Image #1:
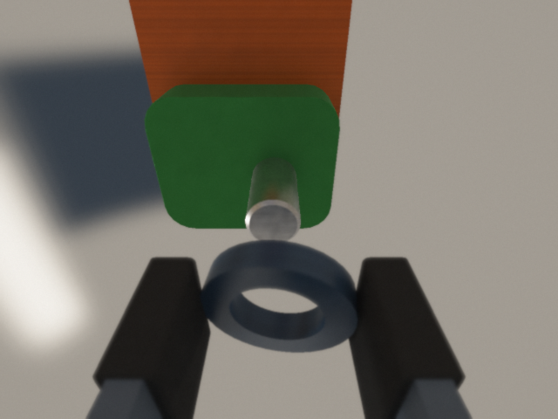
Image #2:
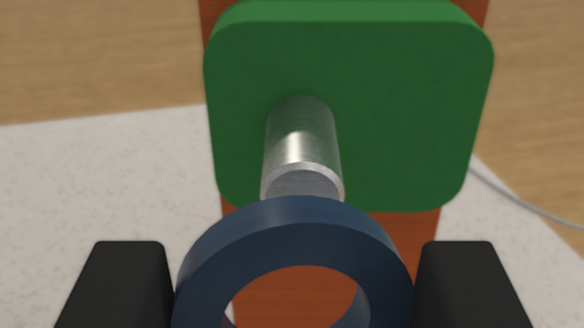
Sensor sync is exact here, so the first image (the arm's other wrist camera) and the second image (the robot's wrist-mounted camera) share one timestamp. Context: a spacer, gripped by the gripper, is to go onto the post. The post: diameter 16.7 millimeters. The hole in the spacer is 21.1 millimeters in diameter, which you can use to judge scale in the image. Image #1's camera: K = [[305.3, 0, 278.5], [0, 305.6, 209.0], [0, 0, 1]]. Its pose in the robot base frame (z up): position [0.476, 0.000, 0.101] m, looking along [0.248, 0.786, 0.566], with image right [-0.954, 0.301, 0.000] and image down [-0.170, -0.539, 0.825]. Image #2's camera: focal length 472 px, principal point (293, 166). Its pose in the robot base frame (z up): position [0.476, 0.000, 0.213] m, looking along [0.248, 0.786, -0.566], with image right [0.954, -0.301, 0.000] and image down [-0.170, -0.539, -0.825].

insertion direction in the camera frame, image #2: [0.00, -0.57, 0.82]

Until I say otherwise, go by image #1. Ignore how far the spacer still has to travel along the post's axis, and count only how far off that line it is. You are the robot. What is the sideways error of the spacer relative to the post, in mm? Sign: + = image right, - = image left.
+2.2 mm

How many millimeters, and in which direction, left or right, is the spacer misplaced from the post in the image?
2.2 mm, right
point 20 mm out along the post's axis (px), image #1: (271, 275)

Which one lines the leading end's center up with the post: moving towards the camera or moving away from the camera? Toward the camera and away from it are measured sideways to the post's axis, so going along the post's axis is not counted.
towards

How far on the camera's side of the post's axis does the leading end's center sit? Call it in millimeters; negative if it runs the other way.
-0.9
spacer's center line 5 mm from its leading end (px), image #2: (295, 314)
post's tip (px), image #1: (273, 225)
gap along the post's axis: 23.5 mm
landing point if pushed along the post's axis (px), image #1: (280, 227)
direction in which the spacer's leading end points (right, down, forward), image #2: [-0.14, -0.45, 0.88]
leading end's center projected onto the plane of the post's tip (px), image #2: (291, 196)
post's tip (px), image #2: (302, 199)

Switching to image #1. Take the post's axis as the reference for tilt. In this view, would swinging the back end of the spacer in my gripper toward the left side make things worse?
Yes

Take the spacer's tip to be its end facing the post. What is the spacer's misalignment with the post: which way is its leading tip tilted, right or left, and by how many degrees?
Right, 8 degrees
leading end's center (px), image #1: (280, 289)
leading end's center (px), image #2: (290, 291)
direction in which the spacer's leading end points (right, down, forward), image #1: [0.14, -0.66, 0.74]

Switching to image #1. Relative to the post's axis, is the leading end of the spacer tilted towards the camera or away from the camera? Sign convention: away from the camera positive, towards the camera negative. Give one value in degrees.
-7

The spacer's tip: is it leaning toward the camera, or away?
toward
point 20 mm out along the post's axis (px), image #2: (304, 277)

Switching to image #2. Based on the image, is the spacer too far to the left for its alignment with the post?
Yes

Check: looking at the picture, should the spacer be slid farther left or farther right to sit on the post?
Farther right

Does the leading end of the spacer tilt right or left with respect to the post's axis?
left
